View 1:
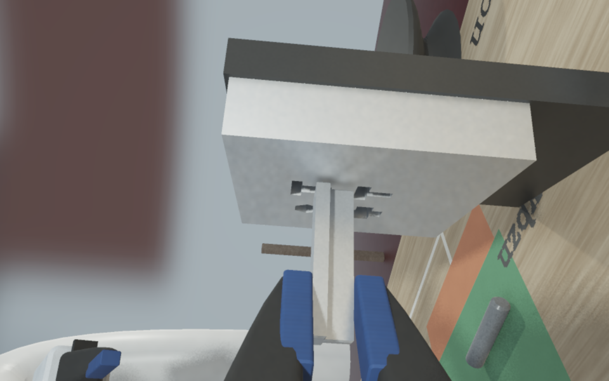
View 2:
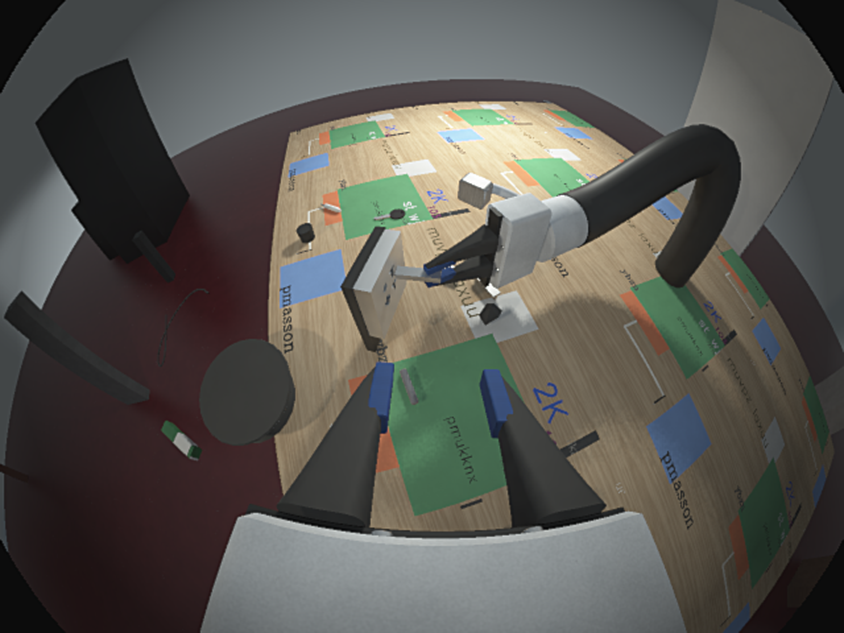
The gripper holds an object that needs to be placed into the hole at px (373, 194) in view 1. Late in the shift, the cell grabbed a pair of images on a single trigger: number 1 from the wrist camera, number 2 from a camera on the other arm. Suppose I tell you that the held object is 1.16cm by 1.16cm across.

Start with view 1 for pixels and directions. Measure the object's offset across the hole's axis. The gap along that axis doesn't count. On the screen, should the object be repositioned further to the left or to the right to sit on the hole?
It should be repositioned further to the right.
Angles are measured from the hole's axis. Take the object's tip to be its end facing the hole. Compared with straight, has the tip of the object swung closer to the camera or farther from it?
farther
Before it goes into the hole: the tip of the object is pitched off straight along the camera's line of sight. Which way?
Away from the lens
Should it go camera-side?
No.
